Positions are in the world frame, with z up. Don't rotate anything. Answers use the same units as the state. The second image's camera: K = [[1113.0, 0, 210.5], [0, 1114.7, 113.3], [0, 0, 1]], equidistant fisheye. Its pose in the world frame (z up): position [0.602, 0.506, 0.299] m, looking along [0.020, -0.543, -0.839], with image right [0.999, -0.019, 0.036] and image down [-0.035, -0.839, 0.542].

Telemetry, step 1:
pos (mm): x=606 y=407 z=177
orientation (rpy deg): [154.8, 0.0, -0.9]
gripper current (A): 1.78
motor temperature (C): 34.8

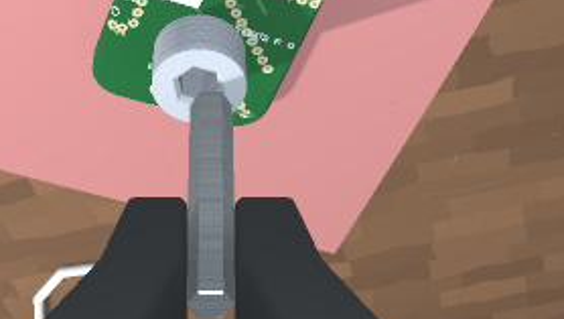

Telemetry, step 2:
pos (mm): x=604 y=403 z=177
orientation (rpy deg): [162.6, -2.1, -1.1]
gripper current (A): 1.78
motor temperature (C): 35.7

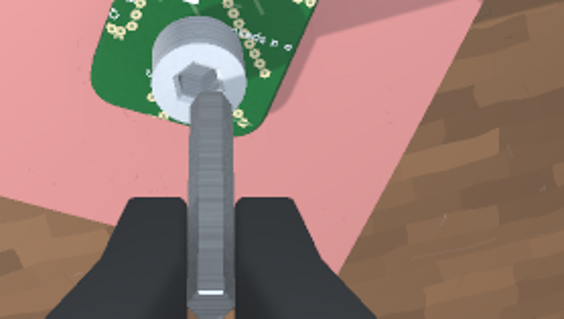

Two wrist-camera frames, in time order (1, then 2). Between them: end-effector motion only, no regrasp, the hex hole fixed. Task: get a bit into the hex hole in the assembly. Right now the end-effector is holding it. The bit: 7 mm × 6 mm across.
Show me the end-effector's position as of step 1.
x=606 y=407 z=177
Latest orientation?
[162.6, -2.1, -1.1]
